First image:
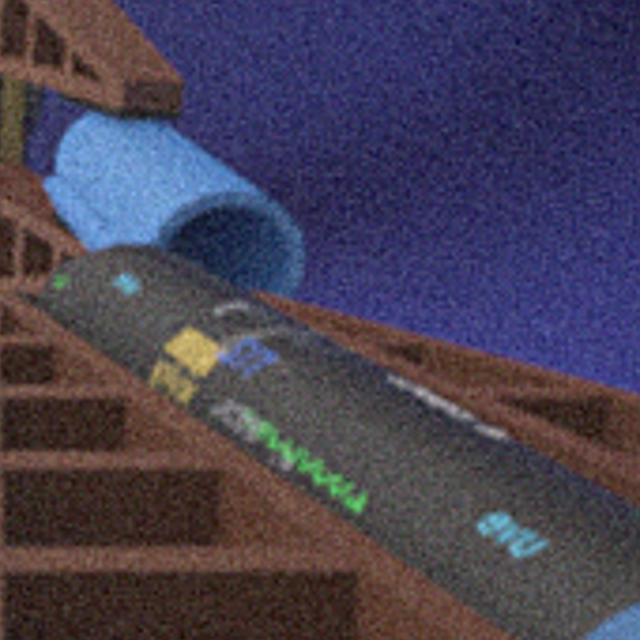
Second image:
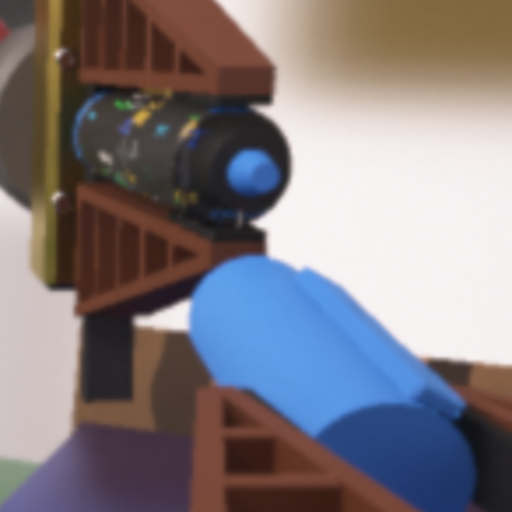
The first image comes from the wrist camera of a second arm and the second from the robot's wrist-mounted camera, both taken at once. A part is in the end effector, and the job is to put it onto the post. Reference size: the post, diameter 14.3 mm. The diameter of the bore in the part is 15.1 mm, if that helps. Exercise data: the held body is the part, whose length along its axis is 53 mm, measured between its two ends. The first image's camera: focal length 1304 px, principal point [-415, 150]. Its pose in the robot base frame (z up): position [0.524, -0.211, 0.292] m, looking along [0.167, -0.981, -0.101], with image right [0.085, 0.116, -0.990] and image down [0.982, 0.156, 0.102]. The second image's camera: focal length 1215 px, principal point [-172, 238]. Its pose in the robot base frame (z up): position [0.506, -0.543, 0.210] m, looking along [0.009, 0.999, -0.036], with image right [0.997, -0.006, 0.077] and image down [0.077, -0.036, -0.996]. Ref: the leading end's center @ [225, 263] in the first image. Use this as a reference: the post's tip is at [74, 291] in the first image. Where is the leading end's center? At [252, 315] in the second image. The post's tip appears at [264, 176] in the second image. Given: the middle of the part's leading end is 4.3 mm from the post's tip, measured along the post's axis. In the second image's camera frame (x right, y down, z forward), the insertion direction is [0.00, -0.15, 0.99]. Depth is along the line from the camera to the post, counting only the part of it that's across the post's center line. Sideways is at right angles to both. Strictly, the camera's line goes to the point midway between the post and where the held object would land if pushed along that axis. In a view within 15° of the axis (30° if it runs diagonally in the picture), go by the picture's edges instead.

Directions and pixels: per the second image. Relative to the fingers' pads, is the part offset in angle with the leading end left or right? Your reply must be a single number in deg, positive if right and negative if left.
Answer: +4
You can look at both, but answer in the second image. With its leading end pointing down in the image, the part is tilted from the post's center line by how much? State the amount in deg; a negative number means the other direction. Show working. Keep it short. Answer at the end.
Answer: Leading end at [252, 315]
50 mm back along its center line: [372, 470]
If it were straight, that would be at [408, 413]
The difference has a component of 66.9 px down in the image
At about 9.04 px/mm, that's 66.9 / 9.04 = 7.4 mm
Its tail end leans asin(7.4 / 50) = 9° that way, so its leading end points up in the image
=> -9
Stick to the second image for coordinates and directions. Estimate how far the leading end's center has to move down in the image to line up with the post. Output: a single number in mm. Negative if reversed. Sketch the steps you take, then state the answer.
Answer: Leading end at [252, 315], post at [264, 176]
Gap along the axis ≈ 4.3 mm
Pushed straight on, it lands at [242, 309]
Its miss has a component of 130.4 px down in the image
Scale that way ≈ 6.62 px/mm
Offset = 130.4 / 6.62 = 19.7 mm
=> -19.7
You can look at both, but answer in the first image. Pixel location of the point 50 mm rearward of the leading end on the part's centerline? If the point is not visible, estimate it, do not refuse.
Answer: [121, 167]
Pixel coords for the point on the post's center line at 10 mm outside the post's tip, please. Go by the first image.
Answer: [45, 270]
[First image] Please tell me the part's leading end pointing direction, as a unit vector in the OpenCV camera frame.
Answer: [-0.13, 0.23, -0.96]
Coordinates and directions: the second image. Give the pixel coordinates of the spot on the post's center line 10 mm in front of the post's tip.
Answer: [289, 183]
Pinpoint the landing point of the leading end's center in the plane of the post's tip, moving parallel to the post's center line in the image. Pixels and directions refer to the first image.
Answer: [242, 272]
